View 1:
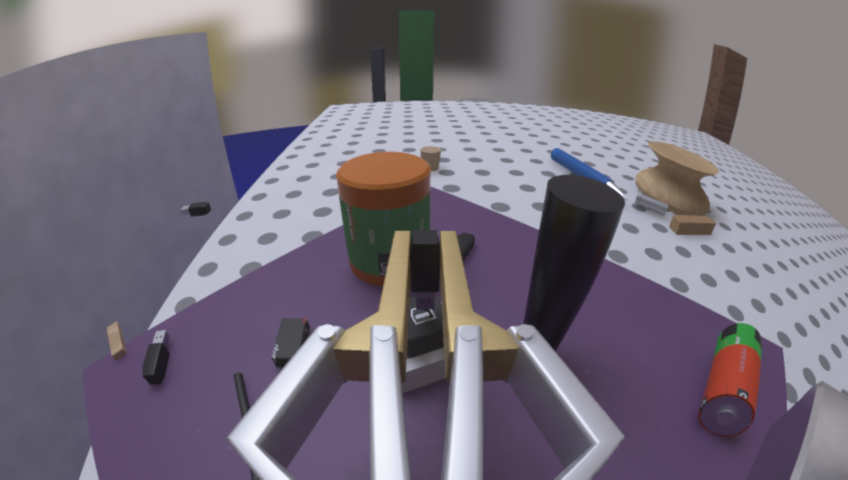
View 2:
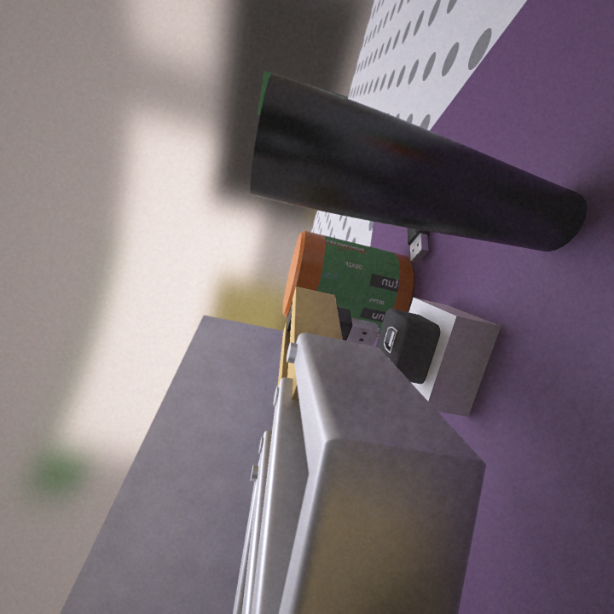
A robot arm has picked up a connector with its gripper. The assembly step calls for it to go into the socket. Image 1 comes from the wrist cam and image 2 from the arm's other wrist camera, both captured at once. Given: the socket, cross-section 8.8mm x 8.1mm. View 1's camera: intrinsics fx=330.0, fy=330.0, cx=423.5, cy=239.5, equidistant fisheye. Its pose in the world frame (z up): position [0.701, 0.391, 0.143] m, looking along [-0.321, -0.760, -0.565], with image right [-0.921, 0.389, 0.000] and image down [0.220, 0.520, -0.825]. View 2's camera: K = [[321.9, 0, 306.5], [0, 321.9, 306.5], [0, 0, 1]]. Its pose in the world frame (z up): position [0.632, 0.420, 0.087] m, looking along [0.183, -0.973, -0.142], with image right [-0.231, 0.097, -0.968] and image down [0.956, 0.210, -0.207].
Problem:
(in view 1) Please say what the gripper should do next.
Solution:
Twist the connector 23° anticlockwise, as seen from its back end. Move the connector 1.4 mm to the left and 0.6 mm further from the camera. Then slide it straight in.
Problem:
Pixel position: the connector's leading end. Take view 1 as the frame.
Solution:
(425, 304)
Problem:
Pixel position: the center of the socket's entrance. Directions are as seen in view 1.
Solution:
(422, 314)
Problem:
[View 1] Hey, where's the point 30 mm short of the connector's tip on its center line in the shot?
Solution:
(425, 249)
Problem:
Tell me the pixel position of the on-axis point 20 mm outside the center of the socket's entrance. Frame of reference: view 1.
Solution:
(421, 281)
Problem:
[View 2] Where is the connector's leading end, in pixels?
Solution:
(374, 333)
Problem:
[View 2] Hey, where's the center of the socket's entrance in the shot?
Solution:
(389, 338)
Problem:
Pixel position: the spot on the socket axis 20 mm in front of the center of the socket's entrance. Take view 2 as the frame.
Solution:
(343, 329)
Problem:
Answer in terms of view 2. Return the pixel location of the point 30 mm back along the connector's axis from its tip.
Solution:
(303, 318)
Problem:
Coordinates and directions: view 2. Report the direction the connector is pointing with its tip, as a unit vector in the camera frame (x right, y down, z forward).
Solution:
[0.97, 0.21, 0.14]
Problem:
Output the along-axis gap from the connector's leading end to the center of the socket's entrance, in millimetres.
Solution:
7.2 mm
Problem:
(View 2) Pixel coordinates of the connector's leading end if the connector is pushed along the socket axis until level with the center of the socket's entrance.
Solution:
(391, 336)
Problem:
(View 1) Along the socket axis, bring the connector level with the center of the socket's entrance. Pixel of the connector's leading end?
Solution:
(425, 315)
